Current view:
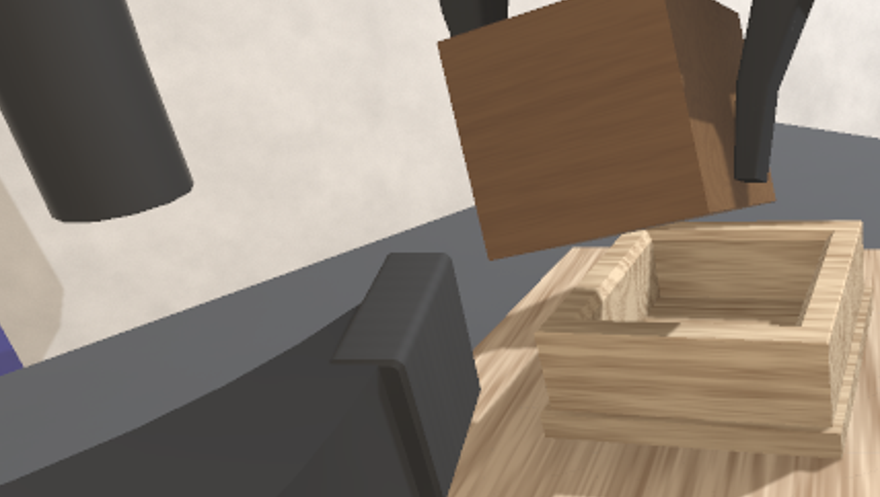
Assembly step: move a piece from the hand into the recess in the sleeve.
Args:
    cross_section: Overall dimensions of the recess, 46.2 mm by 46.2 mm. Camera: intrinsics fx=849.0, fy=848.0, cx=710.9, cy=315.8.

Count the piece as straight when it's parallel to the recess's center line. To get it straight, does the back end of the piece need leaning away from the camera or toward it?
Toward the camera

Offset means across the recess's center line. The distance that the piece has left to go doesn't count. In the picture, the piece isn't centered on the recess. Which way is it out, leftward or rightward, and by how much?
Leftward, 13.6 mm

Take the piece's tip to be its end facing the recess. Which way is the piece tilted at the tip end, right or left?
Right

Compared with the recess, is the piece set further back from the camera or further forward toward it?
Further forward
